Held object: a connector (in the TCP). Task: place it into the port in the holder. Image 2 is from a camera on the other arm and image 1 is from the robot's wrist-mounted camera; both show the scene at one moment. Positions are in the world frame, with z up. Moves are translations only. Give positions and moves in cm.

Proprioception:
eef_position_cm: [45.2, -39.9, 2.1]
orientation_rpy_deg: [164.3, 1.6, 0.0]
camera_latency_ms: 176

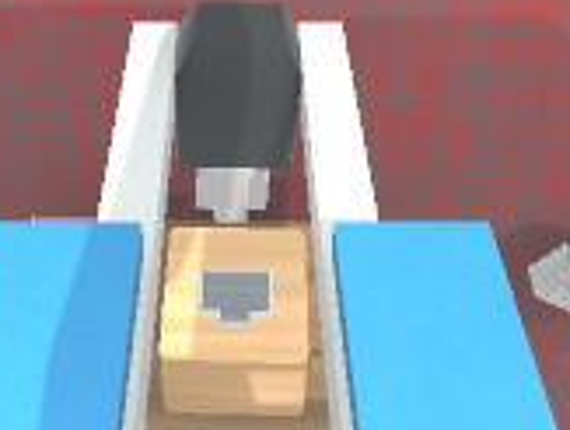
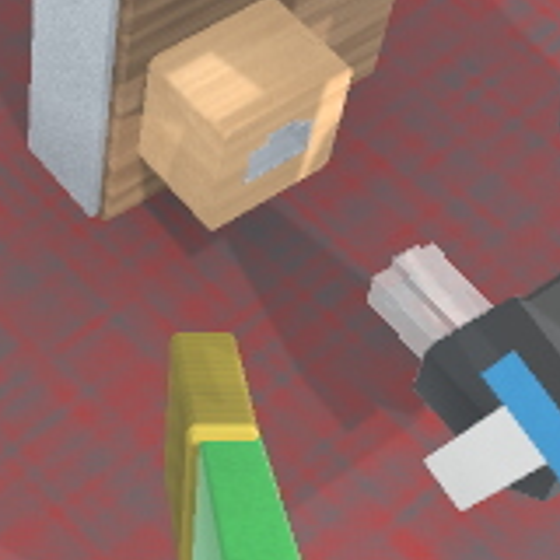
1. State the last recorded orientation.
[164.3, 1.6, 0.0]
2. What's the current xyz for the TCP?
[45.2, -39.9, 2.1]
